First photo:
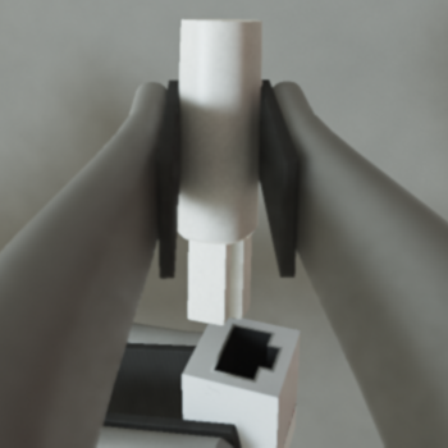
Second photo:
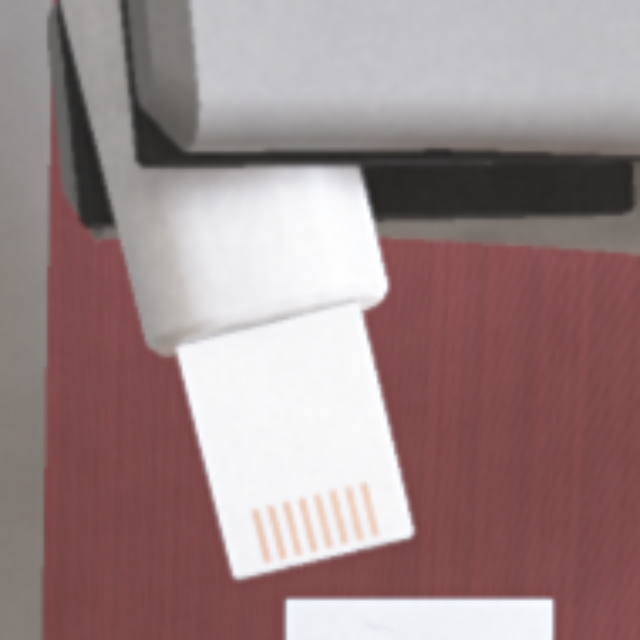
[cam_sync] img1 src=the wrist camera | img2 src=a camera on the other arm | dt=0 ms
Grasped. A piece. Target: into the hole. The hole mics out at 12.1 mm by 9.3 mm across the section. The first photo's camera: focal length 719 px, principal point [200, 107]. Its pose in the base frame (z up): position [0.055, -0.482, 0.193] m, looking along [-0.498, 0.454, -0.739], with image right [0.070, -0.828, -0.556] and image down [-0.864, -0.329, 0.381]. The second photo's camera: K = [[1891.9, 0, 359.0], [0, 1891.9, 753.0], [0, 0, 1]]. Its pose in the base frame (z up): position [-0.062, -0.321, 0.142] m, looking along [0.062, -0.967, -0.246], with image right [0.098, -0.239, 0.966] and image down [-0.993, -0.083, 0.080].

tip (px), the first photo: [216, 309]
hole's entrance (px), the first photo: [243, 351]
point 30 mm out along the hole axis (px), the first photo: [245, 200]
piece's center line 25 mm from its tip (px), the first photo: [219, 176]
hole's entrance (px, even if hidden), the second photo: [415, 602]
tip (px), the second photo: [326, 557]
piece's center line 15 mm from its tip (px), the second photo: [269, 326]
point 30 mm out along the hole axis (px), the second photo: [415, 154]
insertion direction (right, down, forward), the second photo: [0.00, 1.00, 0.06]
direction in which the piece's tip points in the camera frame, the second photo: [0.24, 0.97, 0.11]
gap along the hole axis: 3 mm
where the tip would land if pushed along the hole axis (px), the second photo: [326, 600]
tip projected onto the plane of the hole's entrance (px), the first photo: [216, 322]
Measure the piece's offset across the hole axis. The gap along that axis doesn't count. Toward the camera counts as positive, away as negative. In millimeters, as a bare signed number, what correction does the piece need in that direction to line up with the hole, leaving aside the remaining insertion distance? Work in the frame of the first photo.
8
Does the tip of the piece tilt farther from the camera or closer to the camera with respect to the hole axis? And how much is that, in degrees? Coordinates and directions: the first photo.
14° closer
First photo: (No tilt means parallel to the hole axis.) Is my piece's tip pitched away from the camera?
No.
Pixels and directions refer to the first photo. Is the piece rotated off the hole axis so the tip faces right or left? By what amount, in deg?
1° left
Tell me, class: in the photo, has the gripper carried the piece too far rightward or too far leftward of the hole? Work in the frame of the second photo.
It has carried it too far leftward.
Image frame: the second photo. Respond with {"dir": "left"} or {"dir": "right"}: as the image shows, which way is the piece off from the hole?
{"dir": "left"}
